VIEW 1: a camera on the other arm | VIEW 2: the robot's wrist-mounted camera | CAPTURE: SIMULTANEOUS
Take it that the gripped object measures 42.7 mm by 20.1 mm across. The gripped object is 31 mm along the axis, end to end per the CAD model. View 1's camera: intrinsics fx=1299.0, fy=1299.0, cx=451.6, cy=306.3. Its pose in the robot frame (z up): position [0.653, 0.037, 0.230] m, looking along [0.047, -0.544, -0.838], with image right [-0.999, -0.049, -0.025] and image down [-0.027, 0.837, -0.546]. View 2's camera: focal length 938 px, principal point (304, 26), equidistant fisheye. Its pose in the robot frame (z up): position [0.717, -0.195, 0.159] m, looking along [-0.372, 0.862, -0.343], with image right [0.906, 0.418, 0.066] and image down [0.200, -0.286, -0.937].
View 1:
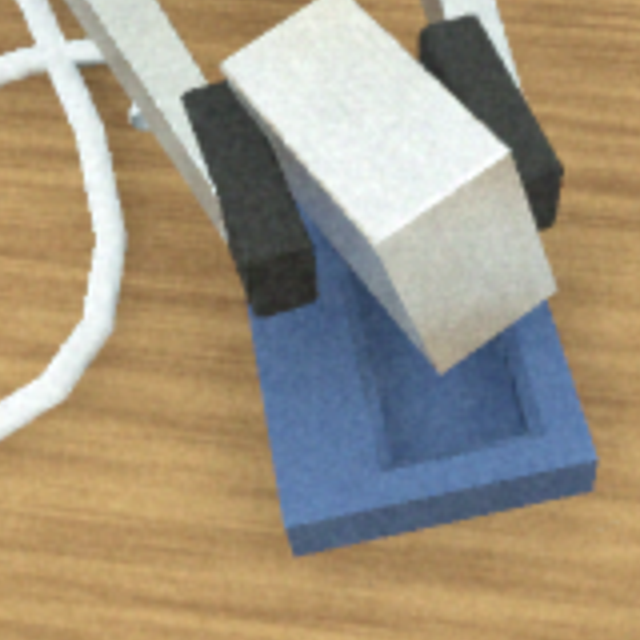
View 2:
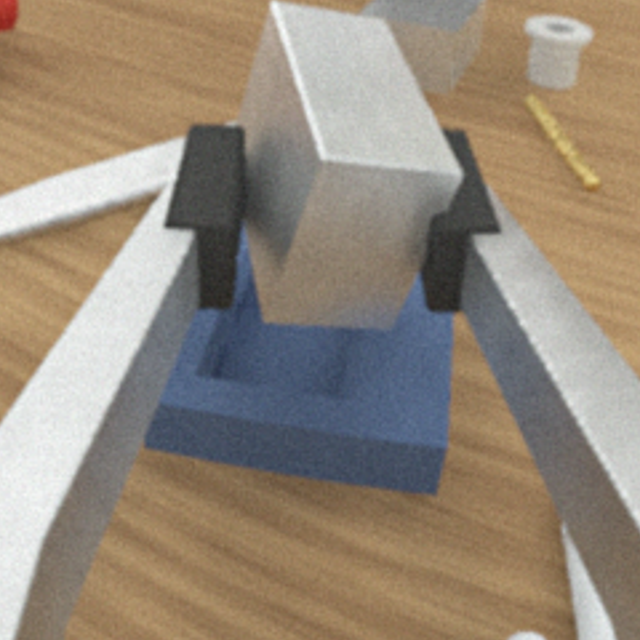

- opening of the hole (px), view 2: (298, 301)
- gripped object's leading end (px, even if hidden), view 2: (302, 234)
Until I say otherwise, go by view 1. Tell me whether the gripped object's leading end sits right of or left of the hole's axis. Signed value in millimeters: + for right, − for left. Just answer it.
-1
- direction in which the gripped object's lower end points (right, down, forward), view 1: [0.25, 0.55, 0.80]
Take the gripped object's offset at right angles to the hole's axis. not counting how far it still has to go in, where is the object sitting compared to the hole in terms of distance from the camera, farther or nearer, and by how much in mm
farther, 3 mm
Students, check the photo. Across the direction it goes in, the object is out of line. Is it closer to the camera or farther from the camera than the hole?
Farther
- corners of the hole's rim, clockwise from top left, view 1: (339, 225), (463, 200), (530, 427), (391, 457)
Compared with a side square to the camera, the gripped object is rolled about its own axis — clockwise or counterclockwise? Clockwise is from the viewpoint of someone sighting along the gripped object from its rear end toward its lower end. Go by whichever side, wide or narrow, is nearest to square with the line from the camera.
counterclockwise
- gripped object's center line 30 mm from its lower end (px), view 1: (355, 107)
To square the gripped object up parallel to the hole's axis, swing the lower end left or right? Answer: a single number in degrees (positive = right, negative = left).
-13
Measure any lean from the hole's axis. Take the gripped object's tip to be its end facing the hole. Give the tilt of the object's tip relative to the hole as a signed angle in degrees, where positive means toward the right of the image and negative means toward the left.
+13°
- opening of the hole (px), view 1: (430, 320)
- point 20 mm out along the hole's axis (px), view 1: (424, 246)
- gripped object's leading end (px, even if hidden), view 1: (419, 244)
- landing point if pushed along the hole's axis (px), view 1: (424, 304)
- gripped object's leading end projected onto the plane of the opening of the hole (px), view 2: (296, 311)
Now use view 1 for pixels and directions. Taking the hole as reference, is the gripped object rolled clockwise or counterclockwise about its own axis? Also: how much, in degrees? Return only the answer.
counterclockwise, 21°
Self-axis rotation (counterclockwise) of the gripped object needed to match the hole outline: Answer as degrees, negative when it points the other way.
-21
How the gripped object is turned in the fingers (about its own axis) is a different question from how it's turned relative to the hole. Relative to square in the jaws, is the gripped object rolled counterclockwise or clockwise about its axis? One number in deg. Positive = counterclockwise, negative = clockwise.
+11
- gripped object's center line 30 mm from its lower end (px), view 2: (356, 82)
